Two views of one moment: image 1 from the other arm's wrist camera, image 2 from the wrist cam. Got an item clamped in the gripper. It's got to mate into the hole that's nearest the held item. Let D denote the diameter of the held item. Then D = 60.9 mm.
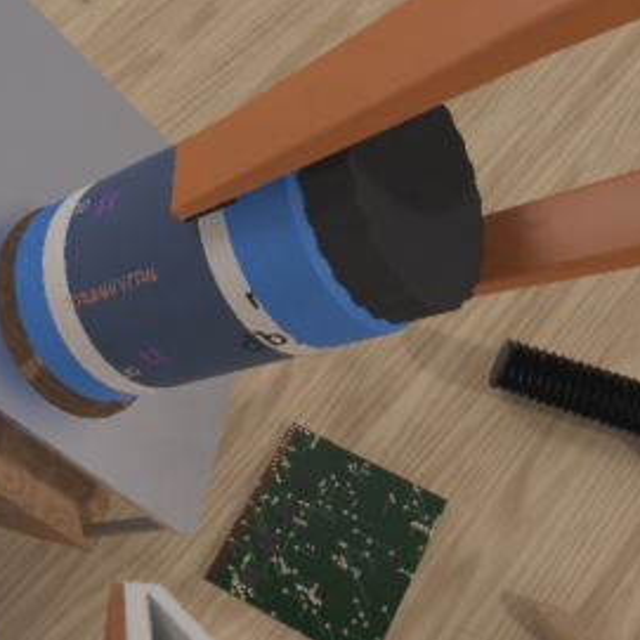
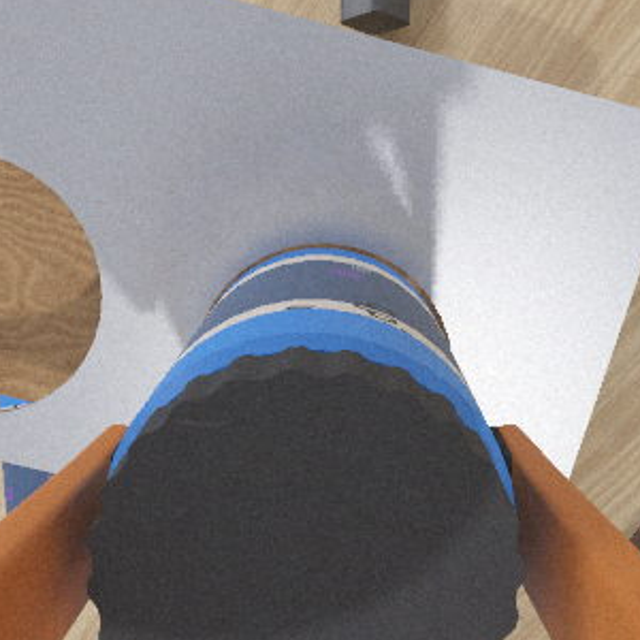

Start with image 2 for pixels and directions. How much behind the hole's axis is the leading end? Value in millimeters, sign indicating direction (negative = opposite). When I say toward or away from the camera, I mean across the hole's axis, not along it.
-1.9
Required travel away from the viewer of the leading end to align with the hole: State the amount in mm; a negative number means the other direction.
1.9
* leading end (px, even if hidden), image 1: [91, 301]
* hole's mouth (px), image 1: [82, 310]
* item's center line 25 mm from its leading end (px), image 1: [152, 279]
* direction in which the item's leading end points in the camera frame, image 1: [-0.67, 0.17, 0.72]
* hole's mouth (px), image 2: [323, 373]
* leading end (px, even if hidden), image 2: [322, 370]
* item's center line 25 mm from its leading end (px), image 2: [319, 399]
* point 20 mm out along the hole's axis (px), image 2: [321, 396]
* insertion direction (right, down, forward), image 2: [0.00, -0.28, 0.96]
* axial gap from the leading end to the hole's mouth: 4.1 mm
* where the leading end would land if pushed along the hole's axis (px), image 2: [322, 366]
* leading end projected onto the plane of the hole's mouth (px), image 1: [82, 304]
